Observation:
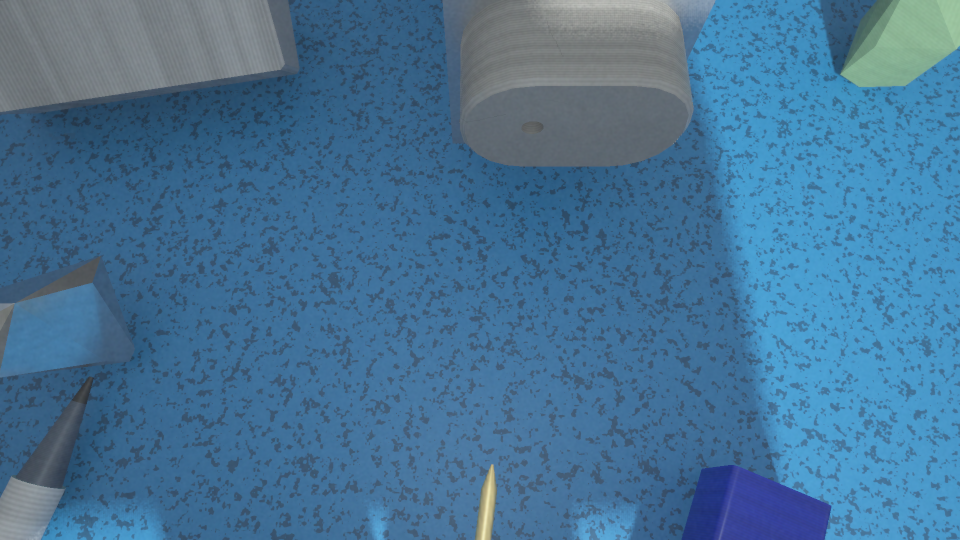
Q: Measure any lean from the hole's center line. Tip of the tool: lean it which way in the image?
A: Left
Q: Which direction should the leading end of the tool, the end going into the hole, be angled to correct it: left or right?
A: left
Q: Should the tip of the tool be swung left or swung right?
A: It should be swung left.
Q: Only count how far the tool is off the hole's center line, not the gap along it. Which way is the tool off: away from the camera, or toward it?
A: away
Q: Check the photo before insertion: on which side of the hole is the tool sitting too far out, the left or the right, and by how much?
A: The left, 6 mm
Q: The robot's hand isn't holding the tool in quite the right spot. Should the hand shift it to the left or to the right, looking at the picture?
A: It should shift it to the right.
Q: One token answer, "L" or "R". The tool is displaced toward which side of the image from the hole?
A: L
